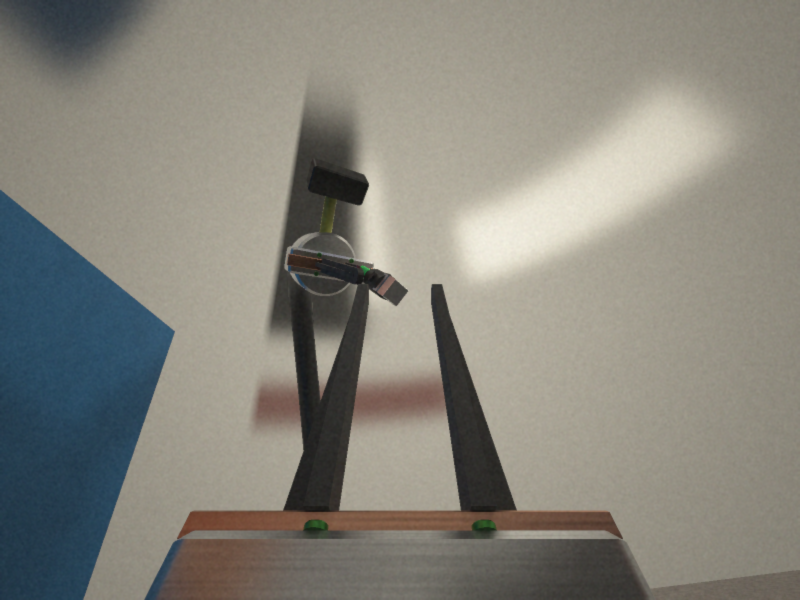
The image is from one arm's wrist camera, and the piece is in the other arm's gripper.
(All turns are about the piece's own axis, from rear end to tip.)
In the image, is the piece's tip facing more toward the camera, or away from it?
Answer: toward
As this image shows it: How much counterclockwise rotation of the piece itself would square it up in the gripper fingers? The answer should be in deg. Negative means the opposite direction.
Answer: 27.8
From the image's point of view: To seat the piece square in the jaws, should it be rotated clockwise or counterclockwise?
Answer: counterclockwise
